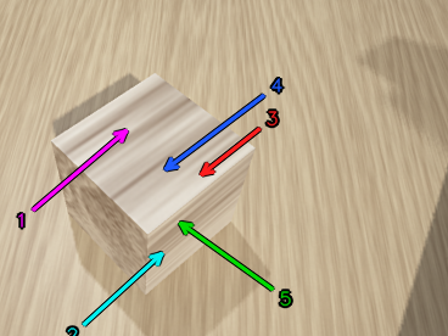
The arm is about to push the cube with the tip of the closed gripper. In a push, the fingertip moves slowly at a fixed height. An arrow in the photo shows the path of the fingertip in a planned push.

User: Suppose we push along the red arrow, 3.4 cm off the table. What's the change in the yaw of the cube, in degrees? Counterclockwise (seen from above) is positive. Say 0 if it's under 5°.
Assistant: -18

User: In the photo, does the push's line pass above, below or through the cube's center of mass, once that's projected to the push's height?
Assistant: Below it

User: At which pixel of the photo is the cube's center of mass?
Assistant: [150, 184]

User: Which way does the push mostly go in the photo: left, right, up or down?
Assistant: left

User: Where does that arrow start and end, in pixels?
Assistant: From [259, 129] to [202, 173]
